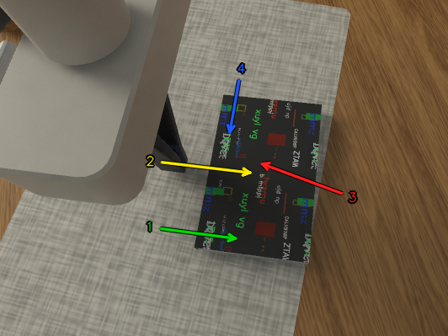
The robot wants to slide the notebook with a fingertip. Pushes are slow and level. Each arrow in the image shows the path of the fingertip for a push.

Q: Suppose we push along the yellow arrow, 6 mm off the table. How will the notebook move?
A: It slides along with almost no turn.
